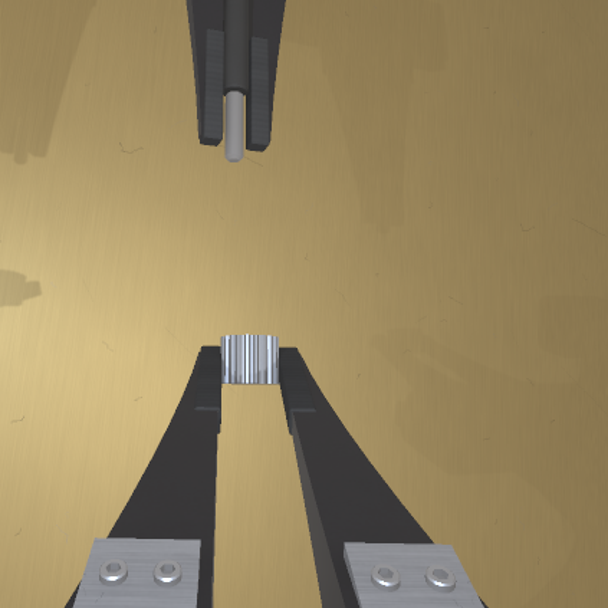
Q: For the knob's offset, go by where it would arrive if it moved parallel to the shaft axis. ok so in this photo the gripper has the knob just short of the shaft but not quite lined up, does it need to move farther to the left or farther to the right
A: farther to the left
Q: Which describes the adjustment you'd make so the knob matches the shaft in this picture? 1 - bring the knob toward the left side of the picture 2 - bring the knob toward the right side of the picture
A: 1
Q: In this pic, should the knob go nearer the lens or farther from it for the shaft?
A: Farther
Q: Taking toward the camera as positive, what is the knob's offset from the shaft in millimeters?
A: 2.5 mm
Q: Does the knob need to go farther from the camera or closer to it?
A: Farther from the camera, by 2.5 mm.
